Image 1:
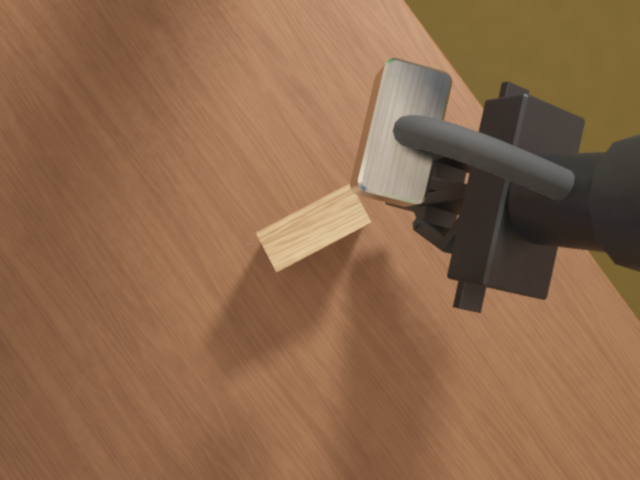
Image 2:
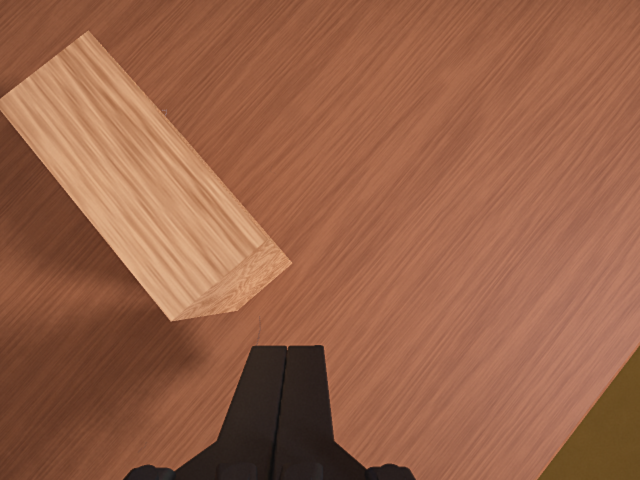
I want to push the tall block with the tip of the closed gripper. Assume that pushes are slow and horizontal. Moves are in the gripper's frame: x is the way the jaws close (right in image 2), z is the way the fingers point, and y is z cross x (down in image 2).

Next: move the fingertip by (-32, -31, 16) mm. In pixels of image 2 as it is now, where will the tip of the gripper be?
(171, 253)

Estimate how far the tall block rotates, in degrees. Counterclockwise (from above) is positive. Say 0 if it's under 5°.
-17

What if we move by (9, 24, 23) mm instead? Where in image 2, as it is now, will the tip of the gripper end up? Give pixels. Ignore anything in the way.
(324, 395)
